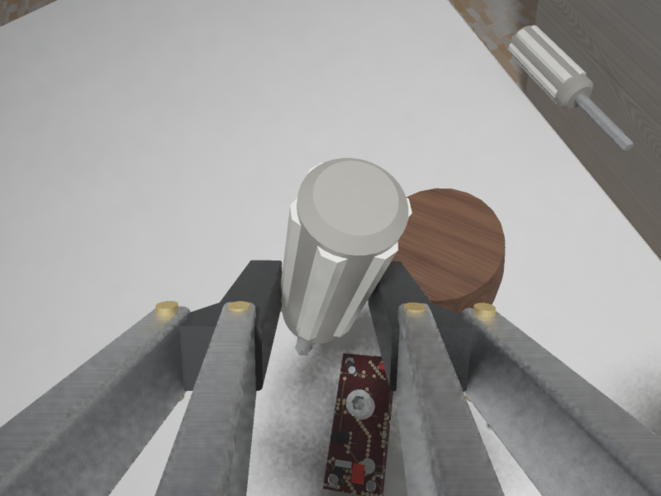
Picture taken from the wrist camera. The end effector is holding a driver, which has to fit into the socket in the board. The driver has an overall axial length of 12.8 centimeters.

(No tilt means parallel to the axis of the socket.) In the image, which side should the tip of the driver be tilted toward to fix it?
Right
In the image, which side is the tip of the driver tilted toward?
Left
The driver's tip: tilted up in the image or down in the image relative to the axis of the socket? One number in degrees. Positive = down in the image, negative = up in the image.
-2
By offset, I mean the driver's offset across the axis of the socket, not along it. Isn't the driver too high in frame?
Yes
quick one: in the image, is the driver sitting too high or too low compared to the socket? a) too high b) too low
a
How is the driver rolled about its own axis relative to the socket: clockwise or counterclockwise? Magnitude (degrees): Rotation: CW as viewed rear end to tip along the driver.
10 degrees counterclockwise
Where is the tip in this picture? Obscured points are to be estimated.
(303, 348)
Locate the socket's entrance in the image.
(358, 402)
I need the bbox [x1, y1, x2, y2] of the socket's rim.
[351, 395, 365, 410]
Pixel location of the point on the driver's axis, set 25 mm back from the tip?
(308, 332)
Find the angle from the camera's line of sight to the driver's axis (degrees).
15
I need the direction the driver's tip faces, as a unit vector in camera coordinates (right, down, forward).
[-0.14, 0.44, 0.89]
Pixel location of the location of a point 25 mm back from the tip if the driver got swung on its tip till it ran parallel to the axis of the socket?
(284, 330)
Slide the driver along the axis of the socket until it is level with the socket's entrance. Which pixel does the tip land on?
(340, 383)
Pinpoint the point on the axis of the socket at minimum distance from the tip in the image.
(325, 372)
